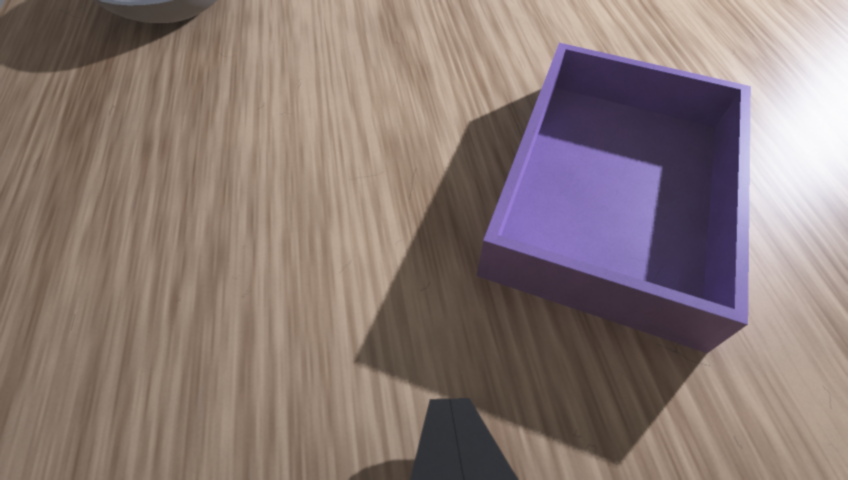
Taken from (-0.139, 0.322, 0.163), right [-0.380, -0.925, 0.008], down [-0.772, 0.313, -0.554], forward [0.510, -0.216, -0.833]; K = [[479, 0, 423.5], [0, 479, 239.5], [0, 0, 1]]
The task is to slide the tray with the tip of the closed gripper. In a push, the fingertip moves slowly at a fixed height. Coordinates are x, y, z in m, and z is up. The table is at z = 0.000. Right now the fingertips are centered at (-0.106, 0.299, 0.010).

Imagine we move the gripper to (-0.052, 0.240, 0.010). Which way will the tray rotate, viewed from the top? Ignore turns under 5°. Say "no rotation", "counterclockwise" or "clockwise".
clockwise

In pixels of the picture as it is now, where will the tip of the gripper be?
(529, 219)

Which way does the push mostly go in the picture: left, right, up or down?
up
